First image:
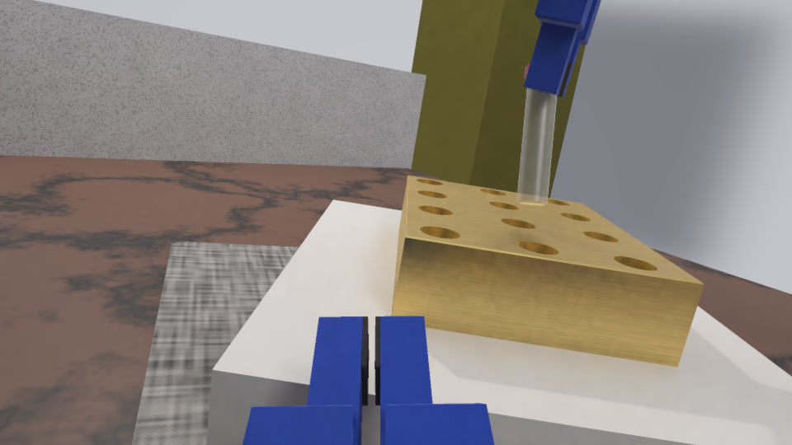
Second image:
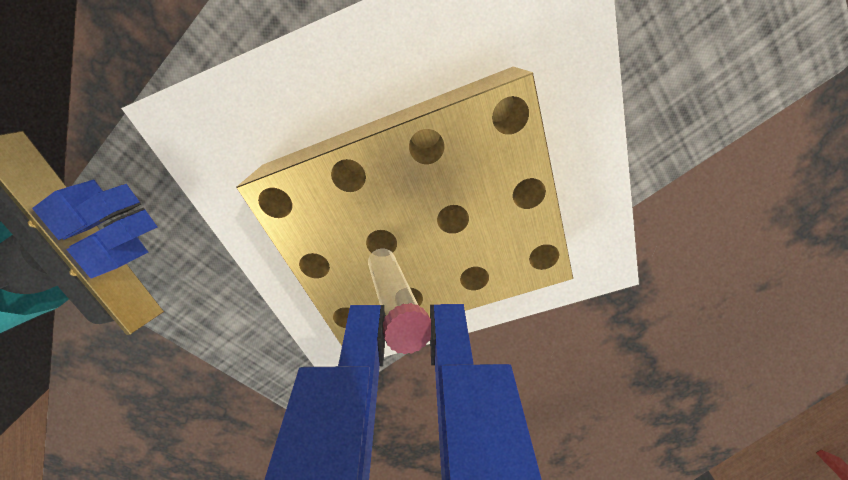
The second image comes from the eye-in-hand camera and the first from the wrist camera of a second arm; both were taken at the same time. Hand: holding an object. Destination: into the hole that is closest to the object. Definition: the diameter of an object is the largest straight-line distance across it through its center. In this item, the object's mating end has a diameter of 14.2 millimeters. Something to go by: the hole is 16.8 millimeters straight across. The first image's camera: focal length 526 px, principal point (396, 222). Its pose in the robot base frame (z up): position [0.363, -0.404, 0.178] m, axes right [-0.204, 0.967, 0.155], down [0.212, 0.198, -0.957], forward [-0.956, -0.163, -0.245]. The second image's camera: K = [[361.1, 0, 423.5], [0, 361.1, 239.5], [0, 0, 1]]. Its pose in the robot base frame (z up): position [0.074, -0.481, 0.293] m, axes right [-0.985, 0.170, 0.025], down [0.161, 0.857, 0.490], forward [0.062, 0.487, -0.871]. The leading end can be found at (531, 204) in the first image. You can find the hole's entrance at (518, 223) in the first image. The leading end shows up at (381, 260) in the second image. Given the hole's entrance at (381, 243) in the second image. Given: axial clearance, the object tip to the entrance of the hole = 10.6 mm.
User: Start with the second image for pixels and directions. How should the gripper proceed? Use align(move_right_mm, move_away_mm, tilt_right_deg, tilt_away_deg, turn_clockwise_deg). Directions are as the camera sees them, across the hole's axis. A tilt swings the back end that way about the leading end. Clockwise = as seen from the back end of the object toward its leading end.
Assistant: align(-1.2, -4.0, -12, 11, 0)
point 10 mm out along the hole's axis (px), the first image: (522, 203)
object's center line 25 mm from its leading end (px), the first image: (536, 152)
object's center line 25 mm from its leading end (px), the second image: (389, 281)
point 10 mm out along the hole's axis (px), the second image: (380, 253)
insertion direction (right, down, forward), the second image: [-0.03, -0.49, 0.87]
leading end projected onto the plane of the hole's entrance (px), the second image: (382, 250)
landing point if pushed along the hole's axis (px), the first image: (526, 225)
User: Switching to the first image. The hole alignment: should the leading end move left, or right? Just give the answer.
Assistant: left
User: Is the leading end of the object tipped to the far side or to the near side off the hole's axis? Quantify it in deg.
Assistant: 14° to the near side
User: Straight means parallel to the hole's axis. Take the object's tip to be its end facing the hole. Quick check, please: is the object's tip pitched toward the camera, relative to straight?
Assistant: Yes
